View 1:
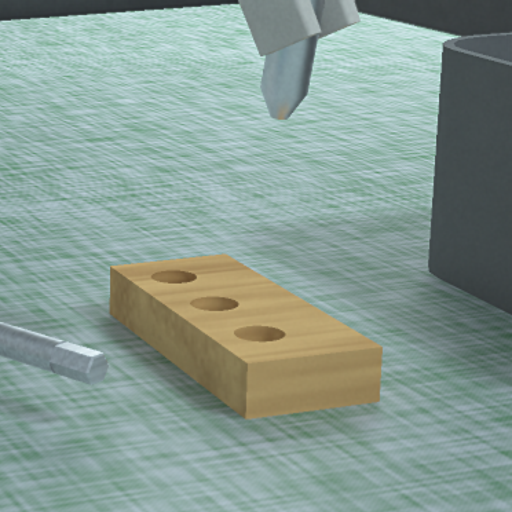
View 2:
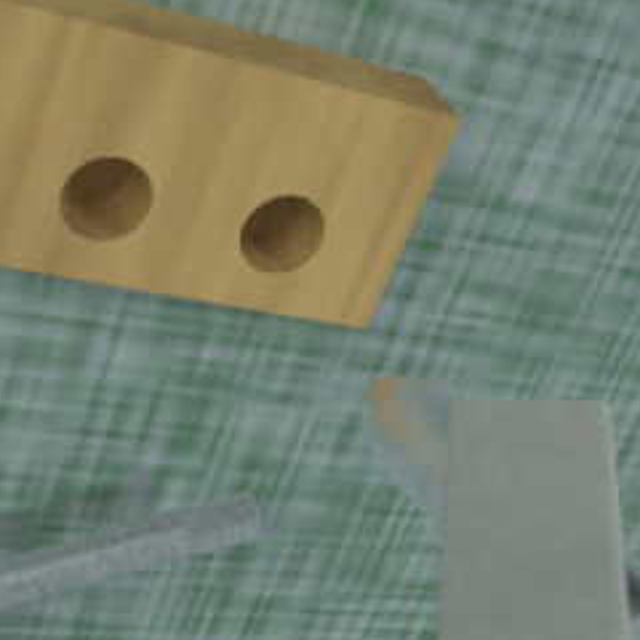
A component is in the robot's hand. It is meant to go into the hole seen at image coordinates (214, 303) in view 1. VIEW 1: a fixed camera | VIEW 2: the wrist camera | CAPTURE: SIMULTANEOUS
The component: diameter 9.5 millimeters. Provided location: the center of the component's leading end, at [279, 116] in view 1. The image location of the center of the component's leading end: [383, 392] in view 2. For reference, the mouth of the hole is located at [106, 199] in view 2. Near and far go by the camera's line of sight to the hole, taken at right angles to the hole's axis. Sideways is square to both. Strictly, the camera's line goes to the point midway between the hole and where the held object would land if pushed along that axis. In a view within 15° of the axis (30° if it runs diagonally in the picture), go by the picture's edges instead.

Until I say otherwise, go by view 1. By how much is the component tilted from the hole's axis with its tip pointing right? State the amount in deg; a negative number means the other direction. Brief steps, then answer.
Tip at [279, 116]
10 mm back along its center line: [287, 69]
If it were straight, that would be at [281, 67]
The difference has a component of 6.6 px right
At about 5.11 px/mm, that's 6.6 / 5.11 = 1.3 mm
Its tail end leans asin(1.3 / 10) = 7° that way, so its tip points left
So: -7
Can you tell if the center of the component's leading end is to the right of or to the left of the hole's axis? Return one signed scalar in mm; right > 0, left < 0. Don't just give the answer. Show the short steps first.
Tip at [279, 116], hole at [214, 303]
Gap along the axis ≈ 43.2 mm
Pushed straight in, it lands at [271, 320]
Its miss has a component of 57.4 px right
Scale that way ≈ 4.77 px/mm
Offset = 57.4 / 4.77 = 12.0 mm
So: +12.0
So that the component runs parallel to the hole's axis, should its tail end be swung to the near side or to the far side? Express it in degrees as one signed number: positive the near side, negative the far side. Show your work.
Tip at [279, 116]
10 mm back along its center line: [287, 69]
If it were straight, that would be at [281, 67]
The difference has a component of 1.1 px to the near side
At about 0.86 px/mm, that's 1.1 / 0.86 = 1.3 mm
Its tail end leans asin(1.3 / 10) = 7° that way, so its tip points to the far side
So: -7
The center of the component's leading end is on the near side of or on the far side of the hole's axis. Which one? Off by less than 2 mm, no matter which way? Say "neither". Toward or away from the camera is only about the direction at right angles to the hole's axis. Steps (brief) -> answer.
View 1: tip at [279, 116], hole at [214, 303]
View 2: tip at [383, 392], hole at [106, 199]
Let g be the gap along the axis, d the offset away from view 1's camera, and s the offset to the right in view 1
s ≈ 12.0 mm
In view 1 it looks 38.0 mm out along the axis: 0.95 g + 0.3 d = 38.0
In view 2 it looks 26.1 mm out along the axis: 0.51 g - 0.79 d - 0.35 s = 26.1
Solving: g = 43.3 mm, d = -10.4 mm
So: Near side
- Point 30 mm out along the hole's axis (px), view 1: [218, 168]
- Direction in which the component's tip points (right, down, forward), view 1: [-0.08, 0.89, 0.44]
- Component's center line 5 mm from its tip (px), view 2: [412, 422]
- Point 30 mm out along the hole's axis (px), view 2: [176, 347]
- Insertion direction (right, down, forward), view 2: [-0.33, -0.55, 0.77]
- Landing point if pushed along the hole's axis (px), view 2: [245, 176]
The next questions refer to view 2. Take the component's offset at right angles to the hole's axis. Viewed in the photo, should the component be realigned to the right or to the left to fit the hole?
Left
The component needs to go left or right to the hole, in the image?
Left
